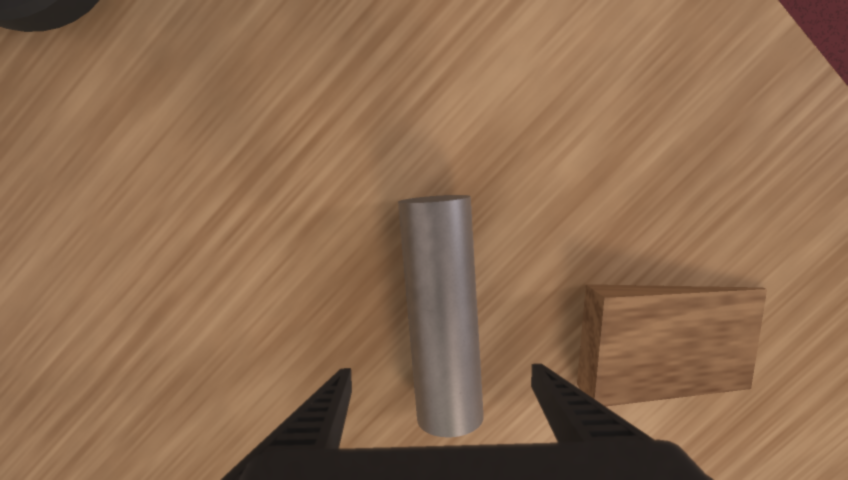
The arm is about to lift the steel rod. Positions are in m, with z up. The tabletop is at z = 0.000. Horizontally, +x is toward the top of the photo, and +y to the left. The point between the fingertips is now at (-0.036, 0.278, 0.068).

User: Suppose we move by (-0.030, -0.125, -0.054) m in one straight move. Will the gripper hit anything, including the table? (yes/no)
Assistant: yes

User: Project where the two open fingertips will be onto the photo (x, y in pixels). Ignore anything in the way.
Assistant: (618, 380) and (747, 377)

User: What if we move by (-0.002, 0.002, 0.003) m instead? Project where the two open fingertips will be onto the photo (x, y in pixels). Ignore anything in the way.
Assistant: (343, 390) and (526, 385)

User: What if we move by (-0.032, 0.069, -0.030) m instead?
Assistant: (205, 417) and (356, 413)

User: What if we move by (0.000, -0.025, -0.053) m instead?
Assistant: (417, 326) and (553, 323)

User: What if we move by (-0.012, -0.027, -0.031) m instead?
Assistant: (424, 369) and (573, 365)
